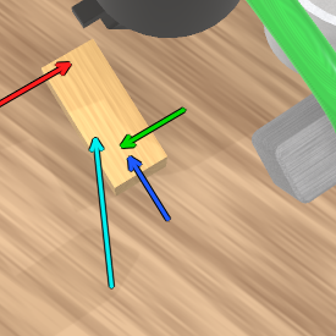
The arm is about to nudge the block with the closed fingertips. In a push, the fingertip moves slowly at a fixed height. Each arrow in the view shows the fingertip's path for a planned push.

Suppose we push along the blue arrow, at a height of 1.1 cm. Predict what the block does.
It slides along with almost no turn.

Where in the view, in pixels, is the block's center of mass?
(104, 117)

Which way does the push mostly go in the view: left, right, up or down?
up

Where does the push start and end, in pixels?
From (167, 218) to (130, 158)
